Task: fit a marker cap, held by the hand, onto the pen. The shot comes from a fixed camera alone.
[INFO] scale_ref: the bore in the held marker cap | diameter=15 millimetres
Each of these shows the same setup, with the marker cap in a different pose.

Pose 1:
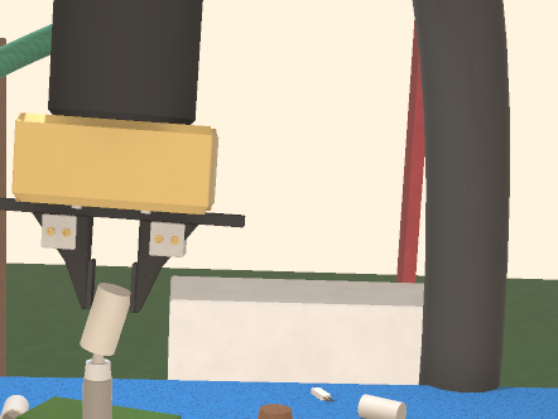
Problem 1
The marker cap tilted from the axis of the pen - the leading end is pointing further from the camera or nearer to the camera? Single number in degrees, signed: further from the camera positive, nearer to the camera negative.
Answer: 4
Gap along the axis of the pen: 2.6 mm

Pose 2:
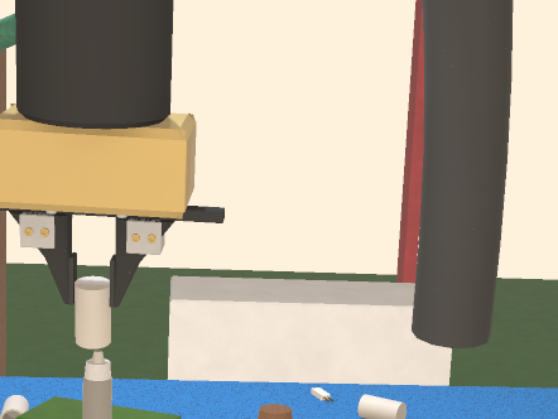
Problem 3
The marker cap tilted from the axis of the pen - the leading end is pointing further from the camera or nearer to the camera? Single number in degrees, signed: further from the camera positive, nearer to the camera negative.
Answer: 12
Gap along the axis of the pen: 5.4 mm
